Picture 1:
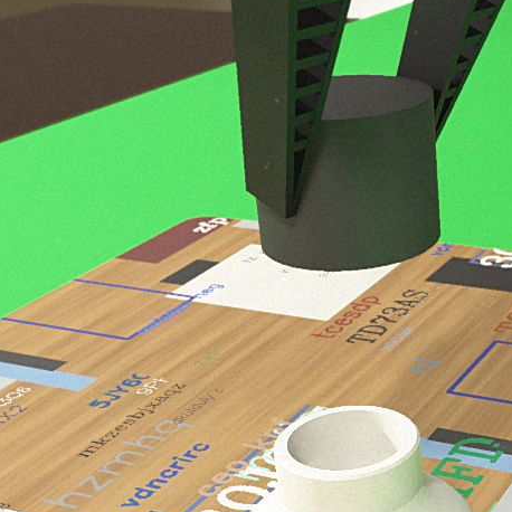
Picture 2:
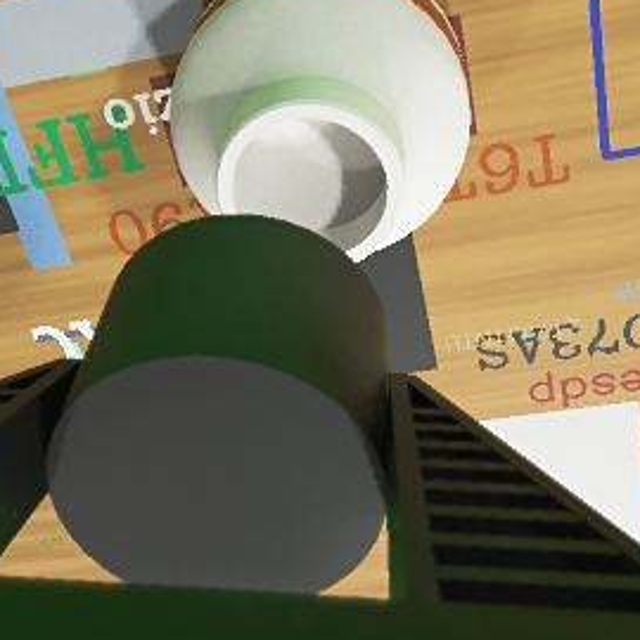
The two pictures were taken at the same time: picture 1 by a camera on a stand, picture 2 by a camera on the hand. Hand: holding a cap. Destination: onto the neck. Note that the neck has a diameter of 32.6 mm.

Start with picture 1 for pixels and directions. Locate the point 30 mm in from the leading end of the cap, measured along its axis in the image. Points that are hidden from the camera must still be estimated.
(339, 99)

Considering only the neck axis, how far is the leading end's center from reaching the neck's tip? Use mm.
46.3 mm

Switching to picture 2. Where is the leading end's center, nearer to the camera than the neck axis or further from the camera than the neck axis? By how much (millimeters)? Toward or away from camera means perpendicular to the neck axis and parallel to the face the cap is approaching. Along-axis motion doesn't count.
nearer, 0.7 mm

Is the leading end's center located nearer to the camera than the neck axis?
yes

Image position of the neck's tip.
(309, 191)

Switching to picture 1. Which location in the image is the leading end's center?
(351, 238)

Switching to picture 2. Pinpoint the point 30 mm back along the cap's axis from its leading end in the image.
(216, 490)

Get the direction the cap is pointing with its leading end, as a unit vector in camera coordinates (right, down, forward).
[0.08, -0.57, 0.82]

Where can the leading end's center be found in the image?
(246, 337)

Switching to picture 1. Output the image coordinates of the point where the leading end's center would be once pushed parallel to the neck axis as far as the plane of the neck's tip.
(368, 430)

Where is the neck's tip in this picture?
(347, 438)

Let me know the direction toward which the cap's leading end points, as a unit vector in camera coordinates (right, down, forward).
[0.03, 0.92, 0.38]

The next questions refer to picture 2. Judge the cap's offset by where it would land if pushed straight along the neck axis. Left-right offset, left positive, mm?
5.6 mm

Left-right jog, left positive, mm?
-5.6 mm

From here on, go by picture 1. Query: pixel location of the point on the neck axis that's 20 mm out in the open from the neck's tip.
(339, 358)

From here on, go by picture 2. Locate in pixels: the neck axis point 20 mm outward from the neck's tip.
(300, 250)

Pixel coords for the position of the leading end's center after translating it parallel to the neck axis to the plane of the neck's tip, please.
(277, 182)

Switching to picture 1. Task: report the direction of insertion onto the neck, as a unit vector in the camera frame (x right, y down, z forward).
[0.03, 0.92, 0.38]

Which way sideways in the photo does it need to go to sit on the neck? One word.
left

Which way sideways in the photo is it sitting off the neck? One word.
right
